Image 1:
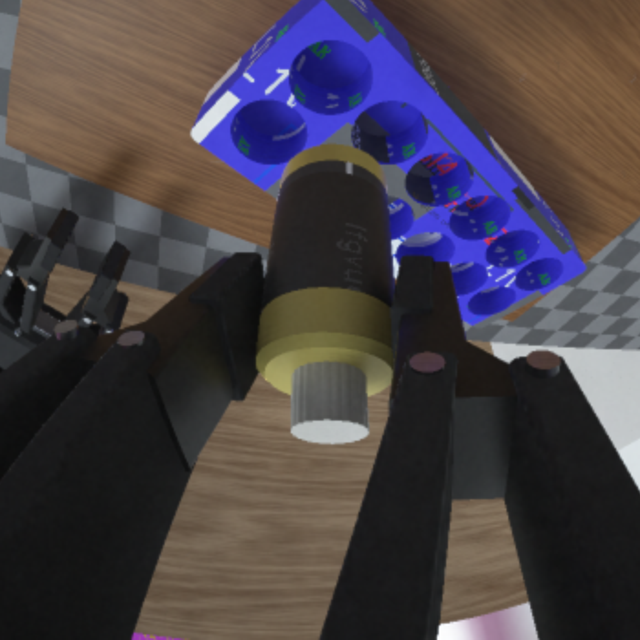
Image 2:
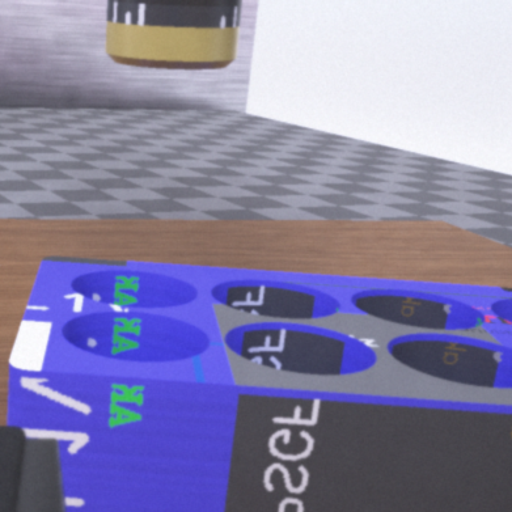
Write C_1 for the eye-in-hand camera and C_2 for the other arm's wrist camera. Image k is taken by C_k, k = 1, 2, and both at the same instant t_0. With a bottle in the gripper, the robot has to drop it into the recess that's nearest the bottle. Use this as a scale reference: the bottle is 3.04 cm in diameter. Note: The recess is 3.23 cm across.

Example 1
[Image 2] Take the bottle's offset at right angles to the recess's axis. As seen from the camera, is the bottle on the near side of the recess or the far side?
near

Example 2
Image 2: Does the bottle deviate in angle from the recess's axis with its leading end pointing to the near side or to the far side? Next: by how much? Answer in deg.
Far side, 2.4°
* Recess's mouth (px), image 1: (330, 79)
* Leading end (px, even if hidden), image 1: (334, 182)
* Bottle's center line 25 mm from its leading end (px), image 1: (331, 248)
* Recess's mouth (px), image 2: (134, 288)
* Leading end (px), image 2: (170, 63)
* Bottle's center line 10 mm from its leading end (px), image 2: (173, 18)
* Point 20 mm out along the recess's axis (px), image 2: (140, 210)
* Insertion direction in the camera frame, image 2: [-0.06, 0.95, 0.32]
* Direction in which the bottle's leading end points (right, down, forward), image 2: [-0.03, 0.93, 0.35]
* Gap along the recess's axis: 56 mm
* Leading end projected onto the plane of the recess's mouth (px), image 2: (150, 291)
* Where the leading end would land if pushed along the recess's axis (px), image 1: (334, 88)
